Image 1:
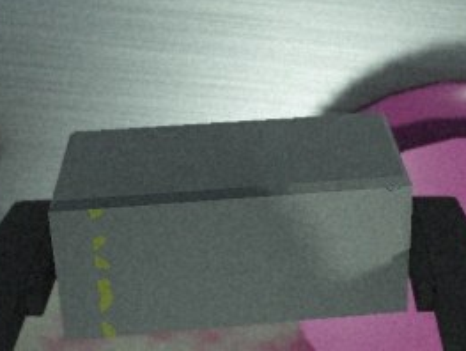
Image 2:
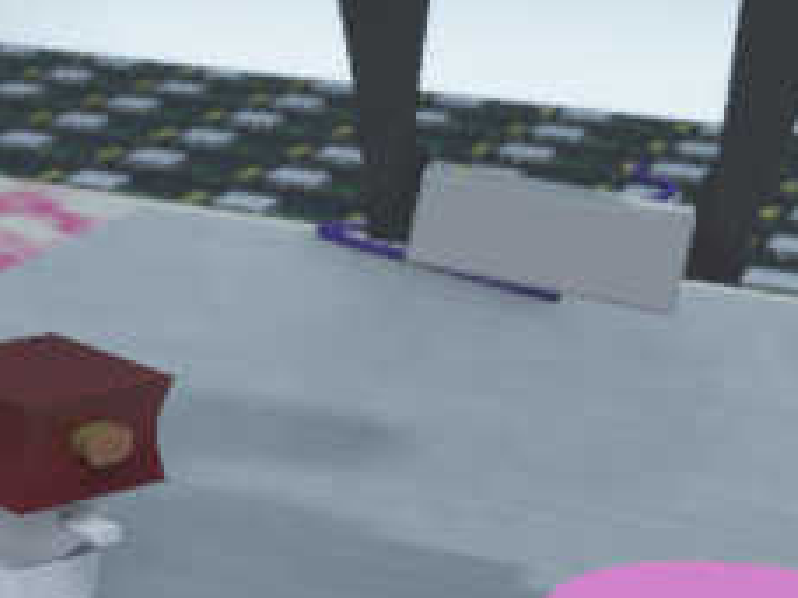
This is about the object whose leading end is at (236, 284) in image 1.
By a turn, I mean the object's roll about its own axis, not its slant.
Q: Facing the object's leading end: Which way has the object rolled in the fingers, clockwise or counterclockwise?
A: clockwise

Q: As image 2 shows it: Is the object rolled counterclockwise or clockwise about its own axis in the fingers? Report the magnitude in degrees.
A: clockwise, 5°

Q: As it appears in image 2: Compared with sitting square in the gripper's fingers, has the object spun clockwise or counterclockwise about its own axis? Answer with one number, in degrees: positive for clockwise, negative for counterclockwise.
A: +5

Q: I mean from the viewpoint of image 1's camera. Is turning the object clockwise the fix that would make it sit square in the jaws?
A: yes
